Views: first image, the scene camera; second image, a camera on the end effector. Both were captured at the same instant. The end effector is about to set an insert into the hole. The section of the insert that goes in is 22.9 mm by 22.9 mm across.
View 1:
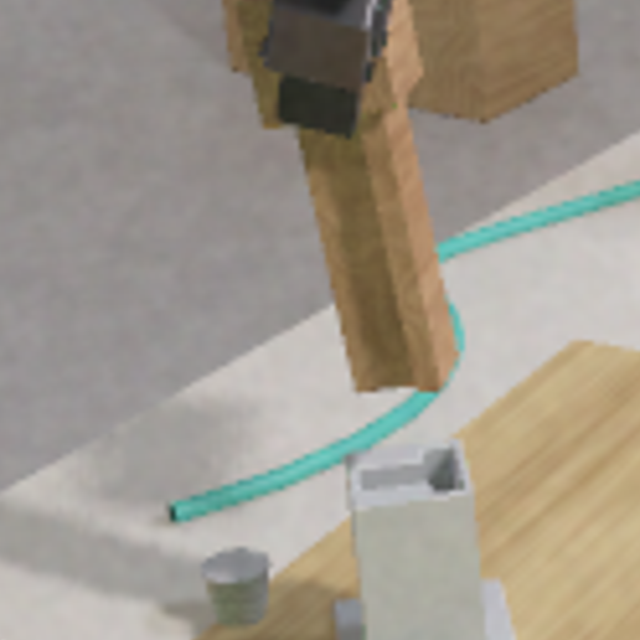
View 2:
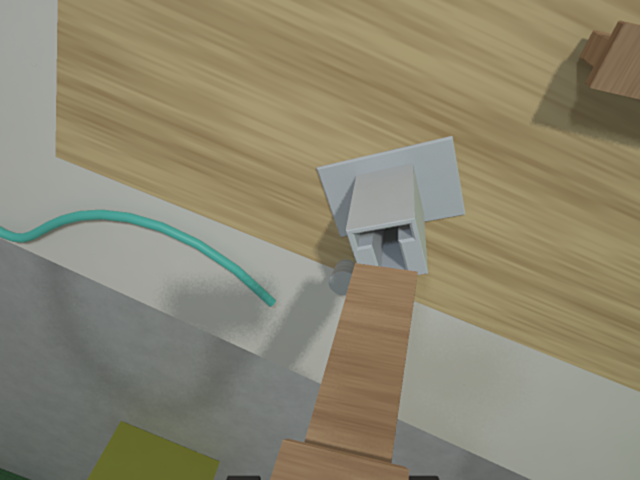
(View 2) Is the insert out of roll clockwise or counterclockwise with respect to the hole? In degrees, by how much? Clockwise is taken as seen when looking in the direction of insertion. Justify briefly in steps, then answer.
Across its leading end, its midline runs from (357, 282) to (414, 291)
Matched to the hole, that would run from (358, 288) to (413, 285)
So it's rolled about 16° clockwise
Answer: clockwise, 16°
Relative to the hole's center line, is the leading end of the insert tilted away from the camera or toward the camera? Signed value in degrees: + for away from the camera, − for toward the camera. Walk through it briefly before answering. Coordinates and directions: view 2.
If it were straight, the insert would be seen about 40° from end-on
It's seen about 49° from end-on
Its tail end leans 49 - 40 = 9° away from the camera, so its leading end points toward the camera
Answer: -9
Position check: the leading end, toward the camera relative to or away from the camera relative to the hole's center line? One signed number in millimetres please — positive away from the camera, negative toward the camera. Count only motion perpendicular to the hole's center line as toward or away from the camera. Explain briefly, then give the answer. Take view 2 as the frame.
View 2: leading end at (385, 287), hole at (387, 252)
View 1: leading end at (405, 380), hole at (407, 472)
Let g be the gap along the axis, d the offset away from view 2's camera, and s the offset to the right in view 2
s ≈ -0.2 mm
In view 2 it looks 13.2 mm out along the axis: 0.59 g + 0.81 d = 13.2
In view 1 it looks 21.9 mm out along the axis: 0.89 g + 0.1 d - 0.45 s = 21.9
Solving: g = 24.7 mm, d = -1.7 mm
Answer: -1.7
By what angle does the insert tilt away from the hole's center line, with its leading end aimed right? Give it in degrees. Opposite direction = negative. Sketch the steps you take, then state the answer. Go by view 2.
Leading end at (385, 287)
50 mm back along its center line: (360, 407)
If it were straight, that would be at (379, 398)
The difference has a component of 19.0 px left
At about 3.37 px/mm, that's 19.0 / 3.37 = 5.6 mm
Its tail end leans asin(5.6 / 50) = 6° that way, so its leading end points right
Answer: +6
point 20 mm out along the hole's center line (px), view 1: (399, 399)
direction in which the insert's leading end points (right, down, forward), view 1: [0.18, 0.94, 0.28]
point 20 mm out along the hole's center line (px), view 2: (386, 282)
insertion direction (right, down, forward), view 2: [0.15, -0.57, 0.81]
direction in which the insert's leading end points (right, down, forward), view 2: [0.25, -0.66, 0.70]
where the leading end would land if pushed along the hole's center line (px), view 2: (387, 249)
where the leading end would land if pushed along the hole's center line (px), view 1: (414, 471)
